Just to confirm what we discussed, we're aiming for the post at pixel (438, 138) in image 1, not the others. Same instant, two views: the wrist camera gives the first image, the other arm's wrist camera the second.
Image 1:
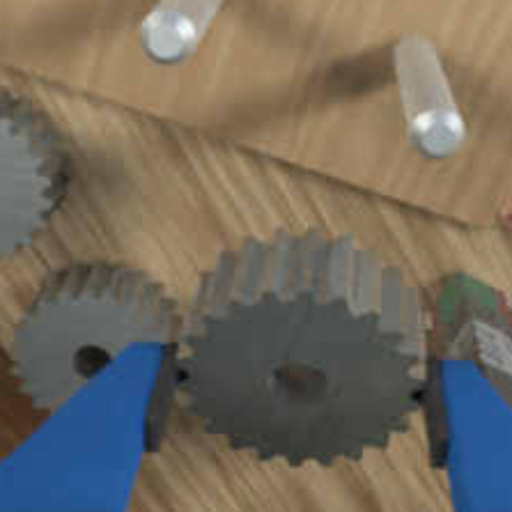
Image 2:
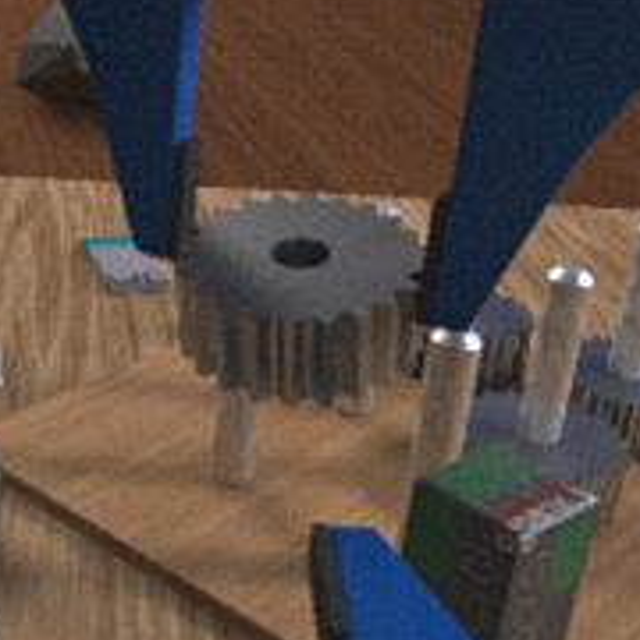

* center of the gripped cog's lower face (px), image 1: (307, 318)
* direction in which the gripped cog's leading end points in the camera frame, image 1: [0.05, -0.55, 0.84]
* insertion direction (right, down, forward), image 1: [-0.01, -0.36, 0.93]
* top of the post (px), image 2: (458, 329)
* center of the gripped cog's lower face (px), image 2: (300, 332)
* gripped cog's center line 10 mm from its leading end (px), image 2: (300, 280)
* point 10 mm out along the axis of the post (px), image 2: (467, 278)
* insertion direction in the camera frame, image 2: [-0.09, 0.93, 0.37]
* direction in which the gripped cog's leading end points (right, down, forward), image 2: [0.04, 0.85, 0.52]
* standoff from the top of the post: 6.4 mm
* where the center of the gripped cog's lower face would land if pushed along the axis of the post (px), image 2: (295, 367)
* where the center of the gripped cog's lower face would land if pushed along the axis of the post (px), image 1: (308, 299)

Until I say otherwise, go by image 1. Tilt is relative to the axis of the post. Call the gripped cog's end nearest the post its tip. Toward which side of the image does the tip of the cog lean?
Right

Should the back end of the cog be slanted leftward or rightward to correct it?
It should be slanted rightward.

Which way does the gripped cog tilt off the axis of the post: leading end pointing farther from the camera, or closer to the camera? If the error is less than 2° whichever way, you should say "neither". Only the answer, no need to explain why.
closer

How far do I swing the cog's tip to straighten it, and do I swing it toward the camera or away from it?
12°, away from the camera

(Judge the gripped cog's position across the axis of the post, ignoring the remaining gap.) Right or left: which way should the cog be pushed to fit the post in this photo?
It should be pushed to the right.

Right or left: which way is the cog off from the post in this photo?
It's off to the left.

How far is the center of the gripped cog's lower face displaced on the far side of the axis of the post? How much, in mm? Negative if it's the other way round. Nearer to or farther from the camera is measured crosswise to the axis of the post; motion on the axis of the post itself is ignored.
27.9

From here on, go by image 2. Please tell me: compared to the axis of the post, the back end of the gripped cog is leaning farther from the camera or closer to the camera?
closer

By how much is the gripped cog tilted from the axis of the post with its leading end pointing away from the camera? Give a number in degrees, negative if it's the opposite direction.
11
